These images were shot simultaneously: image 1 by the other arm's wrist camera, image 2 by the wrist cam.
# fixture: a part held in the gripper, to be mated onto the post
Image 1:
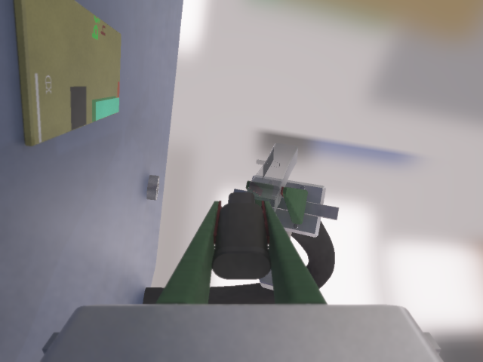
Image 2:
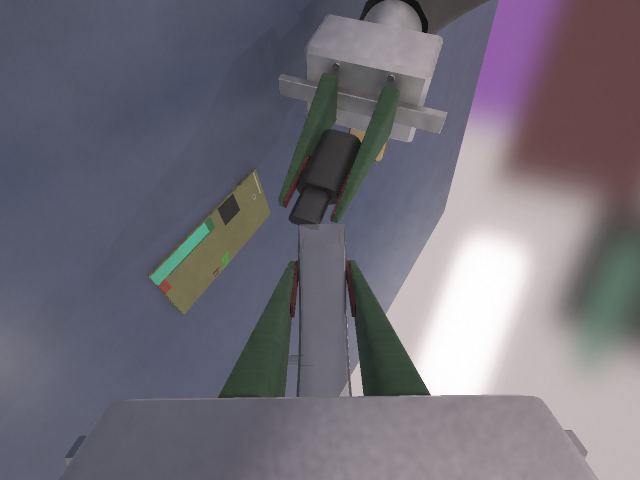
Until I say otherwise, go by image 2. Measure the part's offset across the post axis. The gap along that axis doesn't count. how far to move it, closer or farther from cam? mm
farther, 10.7 mm
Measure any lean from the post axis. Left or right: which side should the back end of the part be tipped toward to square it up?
Left
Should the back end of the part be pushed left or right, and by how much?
Left, 22°
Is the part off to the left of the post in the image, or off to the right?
It's off to the right.
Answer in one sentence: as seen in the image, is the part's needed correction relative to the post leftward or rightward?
Its needed correction is leftward.
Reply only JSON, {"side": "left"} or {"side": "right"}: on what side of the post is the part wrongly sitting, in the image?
{"side": "right"}
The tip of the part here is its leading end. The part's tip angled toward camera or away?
toward
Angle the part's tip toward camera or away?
away
